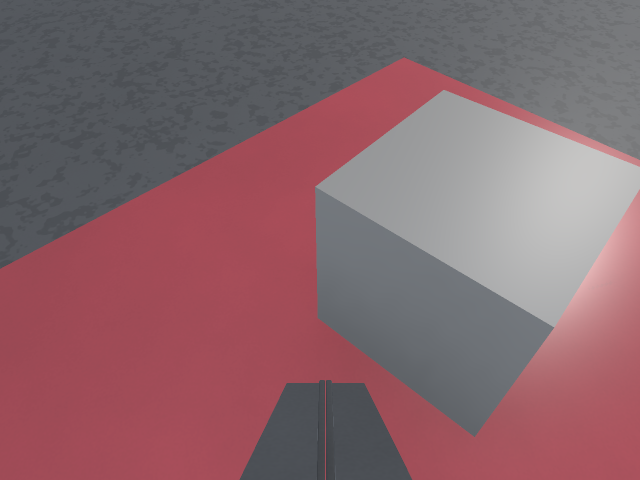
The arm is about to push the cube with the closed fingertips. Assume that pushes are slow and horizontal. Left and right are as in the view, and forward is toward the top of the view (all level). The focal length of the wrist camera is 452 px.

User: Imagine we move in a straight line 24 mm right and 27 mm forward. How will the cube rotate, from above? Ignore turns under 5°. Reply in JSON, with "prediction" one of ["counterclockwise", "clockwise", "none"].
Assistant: {"prediction": "none"}

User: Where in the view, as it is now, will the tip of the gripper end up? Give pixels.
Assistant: (417, 312)

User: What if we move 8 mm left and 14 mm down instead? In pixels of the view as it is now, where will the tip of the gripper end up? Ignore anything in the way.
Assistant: (292, 439)
